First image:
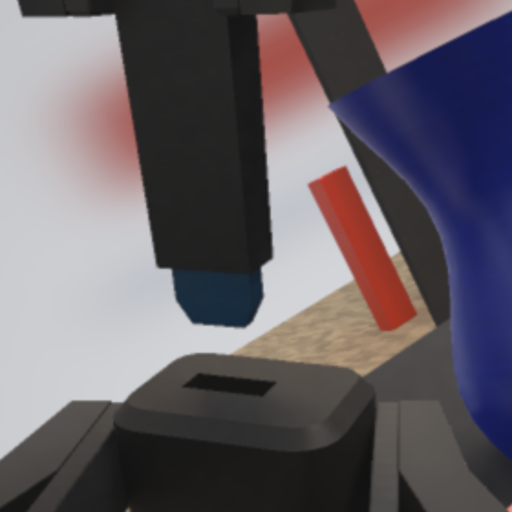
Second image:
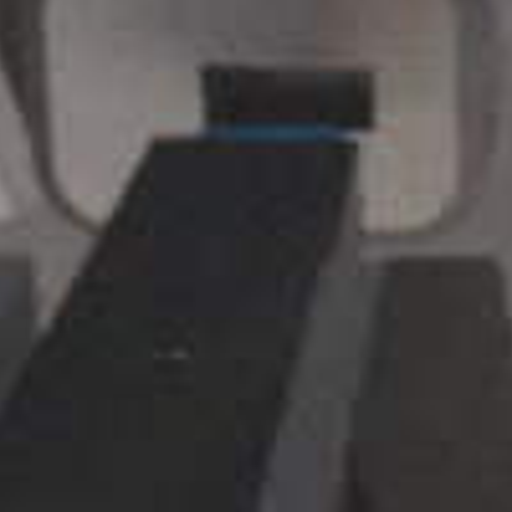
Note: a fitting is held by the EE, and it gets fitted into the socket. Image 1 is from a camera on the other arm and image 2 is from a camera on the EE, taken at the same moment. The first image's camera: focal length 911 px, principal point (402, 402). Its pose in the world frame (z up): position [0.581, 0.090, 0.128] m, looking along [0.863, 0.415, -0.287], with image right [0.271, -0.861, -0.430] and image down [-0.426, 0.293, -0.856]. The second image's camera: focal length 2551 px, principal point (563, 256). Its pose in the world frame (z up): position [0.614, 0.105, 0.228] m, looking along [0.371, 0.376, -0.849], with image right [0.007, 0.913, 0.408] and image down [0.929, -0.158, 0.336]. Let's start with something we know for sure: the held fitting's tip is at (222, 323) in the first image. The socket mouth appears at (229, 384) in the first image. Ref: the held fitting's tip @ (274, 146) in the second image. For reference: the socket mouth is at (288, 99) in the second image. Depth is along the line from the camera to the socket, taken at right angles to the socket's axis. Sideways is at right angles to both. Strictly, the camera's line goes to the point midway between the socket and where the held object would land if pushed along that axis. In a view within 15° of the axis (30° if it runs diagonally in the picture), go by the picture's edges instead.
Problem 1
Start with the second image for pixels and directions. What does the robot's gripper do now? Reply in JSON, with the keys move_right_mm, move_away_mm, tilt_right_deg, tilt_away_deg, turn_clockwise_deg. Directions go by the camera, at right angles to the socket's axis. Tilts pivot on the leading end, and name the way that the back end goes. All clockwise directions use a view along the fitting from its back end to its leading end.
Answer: {"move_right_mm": -0.2, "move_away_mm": -0.2, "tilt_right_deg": -1, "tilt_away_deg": 0, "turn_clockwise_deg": 0}

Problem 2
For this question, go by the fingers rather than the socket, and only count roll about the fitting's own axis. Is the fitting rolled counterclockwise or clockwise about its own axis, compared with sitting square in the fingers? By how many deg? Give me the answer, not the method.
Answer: 0°
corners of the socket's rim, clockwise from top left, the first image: (181, 387), (198, 372), (277, 381), (262, 396)
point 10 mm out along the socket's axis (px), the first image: (218, 288)
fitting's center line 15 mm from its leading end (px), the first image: (204, 164)
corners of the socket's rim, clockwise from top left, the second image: (199, 64), (374, 67), (375, 133), (202, 131)
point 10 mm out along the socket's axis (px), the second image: (261, 166)
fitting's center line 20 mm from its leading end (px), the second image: (215, 313)
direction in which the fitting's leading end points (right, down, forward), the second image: [0.02, -0.38, 0.93]
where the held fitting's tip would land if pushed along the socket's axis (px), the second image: (291, 104)
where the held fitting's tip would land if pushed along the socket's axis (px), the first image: (229, 383)
